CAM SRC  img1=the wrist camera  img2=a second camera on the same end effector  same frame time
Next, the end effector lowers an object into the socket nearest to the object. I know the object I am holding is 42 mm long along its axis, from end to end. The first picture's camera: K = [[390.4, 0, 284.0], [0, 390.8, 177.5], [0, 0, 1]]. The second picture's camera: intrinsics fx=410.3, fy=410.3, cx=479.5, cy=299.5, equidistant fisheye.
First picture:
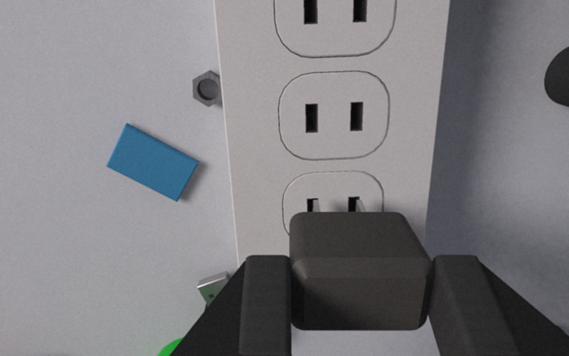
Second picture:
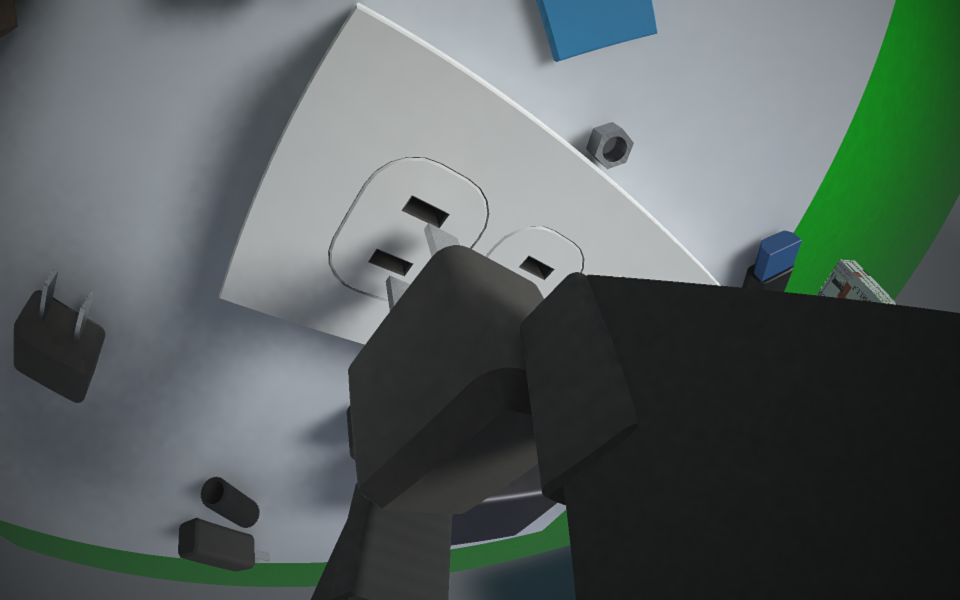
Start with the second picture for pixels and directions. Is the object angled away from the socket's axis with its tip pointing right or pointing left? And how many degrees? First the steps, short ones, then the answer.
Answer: Tip at (420, 258)
30 mm back along its center line: (455, 391)
If it were straight, that would be at (454, 394)
The difference has a component of 1.7 px right
At about 7.66 px/mm, that's 1.7 / 7.66 = 0.2 mm
Its tail end leans asin(0.2 / 30) = 0° that way
=> 0°

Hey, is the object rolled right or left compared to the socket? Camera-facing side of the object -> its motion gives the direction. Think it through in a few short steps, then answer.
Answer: Across its tip, its midline runs from (399, 285) to (442, 229)
Matched to the socket, that would run from (400, 286) to (441, 228)
So it's rolled about 2° right
=> right

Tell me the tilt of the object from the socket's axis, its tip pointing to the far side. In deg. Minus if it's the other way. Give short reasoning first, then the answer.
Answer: If it were straight, the object would be seen about 37° from end-on
It's seen about 36° from end-on
Its tail end leans 37 - 36 = 1° to the near side, so its tip points to the far side
=> 1

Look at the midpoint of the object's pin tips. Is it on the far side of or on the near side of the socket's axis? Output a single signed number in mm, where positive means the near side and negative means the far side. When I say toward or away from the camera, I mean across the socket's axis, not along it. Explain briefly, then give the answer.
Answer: The second picture: tip at (420, 258), socket at (407, 238)
The first picture: tip at (336, 209), socket at (333, 209)
Let g be the gap along the axis, d the offset away from the second picture's camera, and s the offset to the right in the second picture
s ≈ 1.4 mm
In the second picture it looks 4.1 mm out along the axis: 0.56 g + 0.83 d - 0.01 s = 4.1
In the first picture it looks 0.1 mm out along the axis: 0.46 g - 0.39 d - 0.8 s = 0.1
Solving: g = 4.4 mm, d = 2.0 mm
=> -2.0
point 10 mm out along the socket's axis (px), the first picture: (337, 225)
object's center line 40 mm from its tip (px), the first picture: (361, 297)
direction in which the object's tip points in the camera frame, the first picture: [0.00, -0.38, 0.93]
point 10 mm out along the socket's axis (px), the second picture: (414, 271)
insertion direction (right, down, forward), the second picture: [-0.25, -0.66, 0.70]
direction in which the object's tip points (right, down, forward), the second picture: [-0.26, -0.65, 0.72]
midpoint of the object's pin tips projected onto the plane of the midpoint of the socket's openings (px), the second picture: (416, 244)
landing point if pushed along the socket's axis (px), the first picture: (334, 202)
